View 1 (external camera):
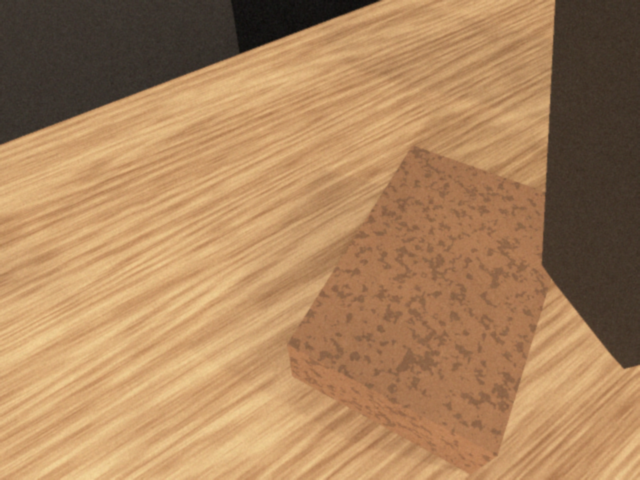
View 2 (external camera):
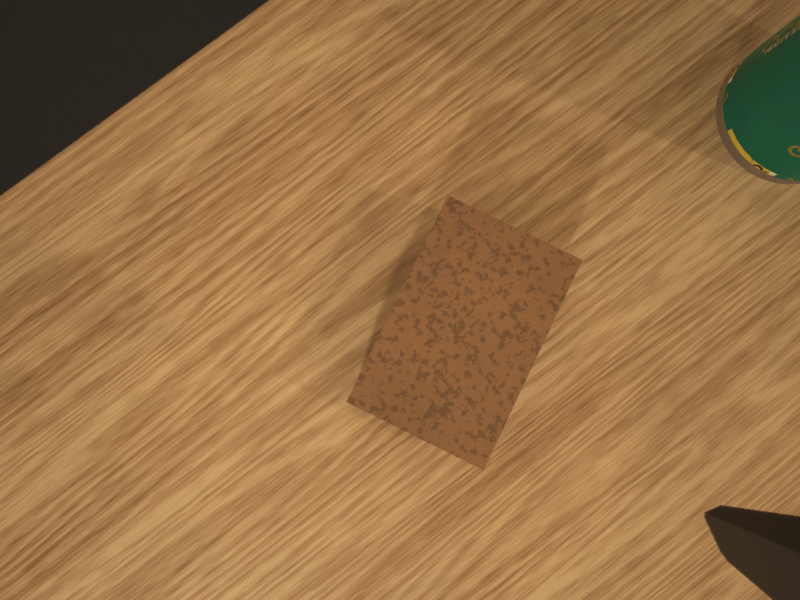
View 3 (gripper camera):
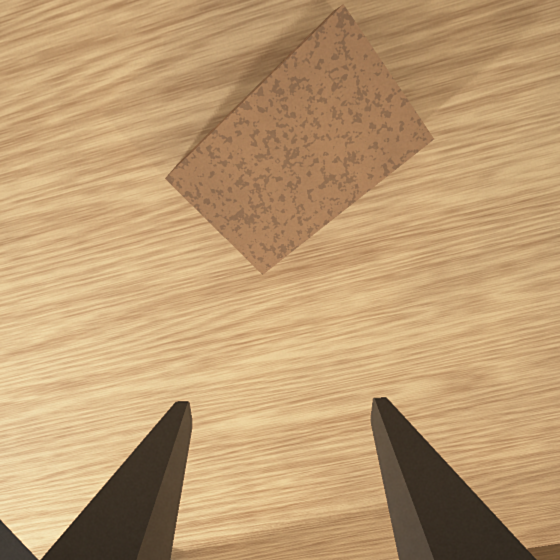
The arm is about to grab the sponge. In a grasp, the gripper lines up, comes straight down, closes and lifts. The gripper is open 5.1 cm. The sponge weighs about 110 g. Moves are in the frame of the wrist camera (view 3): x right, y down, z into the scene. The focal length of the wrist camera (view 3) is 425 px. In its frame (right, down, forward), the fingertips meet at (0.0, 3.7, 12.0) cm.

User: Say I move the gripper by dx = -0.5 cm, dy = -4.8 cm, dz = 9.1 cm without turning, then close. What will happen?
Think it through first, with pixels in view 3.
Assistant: Open fingertips: (219, 257) and (321, 256)
Their height above the table: 0.9 cm
Way in: clear.
The fingers overlap it by 1.7 cm from their tips.
They meet a corner or a slope.
That's too steep for friction to hold.
Answer: It slips out as the fingers close.

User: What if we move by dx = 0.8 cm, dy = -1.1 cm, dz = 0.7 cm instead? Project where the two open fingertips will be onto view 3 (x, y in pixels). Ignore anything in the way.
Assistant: (221, 365) and (391, 362)

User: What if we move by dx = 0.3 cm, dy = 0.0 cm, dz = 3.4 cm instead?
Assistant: (218, 382) and (358, 379)

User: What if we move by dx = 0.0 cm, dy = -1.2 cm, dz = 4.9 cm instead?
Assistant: (217, 342) and (344, 339)

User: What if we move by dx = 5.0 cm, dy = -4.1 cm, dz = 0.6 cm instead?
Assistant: (364, 265) and (535, 262)
